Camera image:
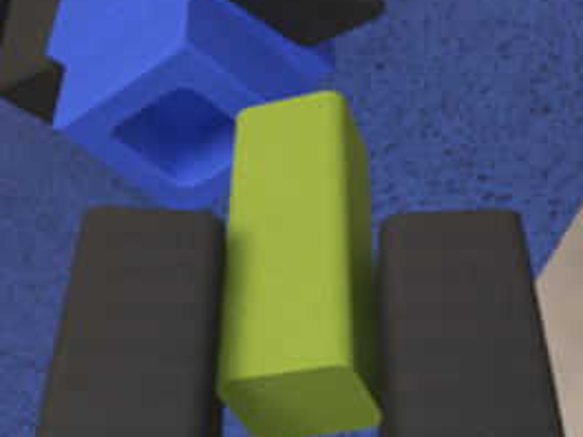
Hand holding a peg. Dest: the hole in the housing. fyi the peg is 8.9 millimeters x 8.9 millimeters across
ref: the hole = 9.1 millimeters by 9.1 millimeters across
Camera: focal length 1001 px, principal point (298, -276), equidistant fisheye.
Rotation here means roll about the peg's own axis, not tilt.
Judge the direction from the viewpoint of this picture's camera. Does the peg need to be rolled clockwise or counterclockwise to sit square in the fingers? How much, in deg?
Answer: clockwise, 18 deg

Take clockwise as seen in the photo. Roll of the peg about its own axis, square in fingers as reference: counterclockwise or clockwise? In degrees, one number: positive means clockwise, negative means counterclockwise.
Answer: -18

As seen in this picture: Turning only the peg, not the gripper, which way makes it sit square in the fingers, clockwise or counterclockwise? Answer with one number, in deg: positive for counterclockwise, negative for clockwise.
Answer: -18

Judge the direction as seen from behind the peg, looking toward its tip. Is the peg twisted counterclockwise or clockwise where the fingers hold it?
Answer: counterclockwise
